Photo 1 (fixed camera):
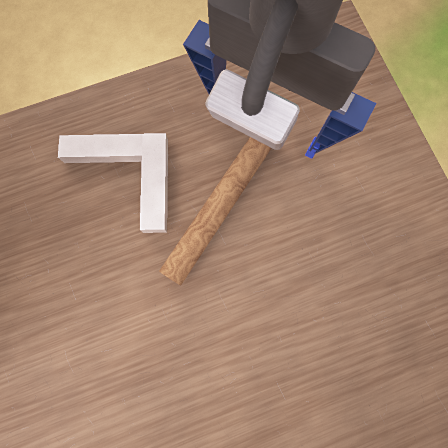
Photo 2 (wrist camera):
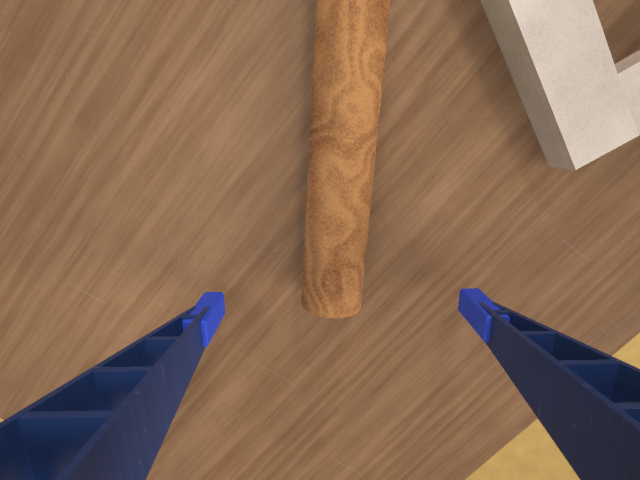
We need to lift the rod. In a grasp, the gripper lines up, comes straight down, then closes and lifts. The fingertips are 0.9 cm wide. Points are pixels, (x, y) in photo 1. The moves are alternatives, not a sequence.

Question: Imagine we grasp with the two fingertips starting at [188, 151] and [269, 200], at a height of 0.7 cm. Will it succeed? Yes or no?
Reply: Yes

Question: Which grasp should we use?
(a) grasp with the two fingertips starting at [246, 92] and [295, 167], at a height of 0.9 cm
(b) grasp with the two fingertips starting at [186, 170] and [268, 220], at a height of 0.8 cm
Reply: (b)

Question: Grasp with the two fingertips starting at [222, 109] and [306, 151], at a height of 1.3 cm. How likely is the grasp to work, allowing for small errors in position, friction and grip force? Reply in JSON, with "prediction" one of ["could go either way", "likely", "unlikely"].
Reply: {"prediction": "likely"}

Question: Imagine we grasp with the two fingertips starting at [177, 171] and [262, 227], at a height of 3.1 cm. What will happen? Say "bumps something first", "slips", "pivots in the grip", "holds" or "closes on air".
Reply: closes on air

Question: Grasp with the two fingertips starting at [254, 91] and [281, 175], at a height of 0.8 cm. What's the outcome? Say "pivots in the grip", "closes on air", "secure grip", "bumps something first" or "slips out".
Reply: slips out

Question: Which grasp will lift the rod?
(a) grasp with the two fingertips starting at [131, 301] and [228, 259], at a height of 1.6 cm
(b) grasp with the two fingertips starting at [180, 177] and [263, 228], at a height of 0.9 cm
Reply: (b)

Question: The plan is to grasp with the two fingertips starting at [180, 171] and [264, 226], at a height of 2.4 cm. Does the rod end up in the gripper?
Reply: No.

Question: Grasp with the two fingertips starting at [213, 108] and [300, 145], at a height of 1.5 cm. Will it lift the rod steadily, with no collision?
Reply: Yes
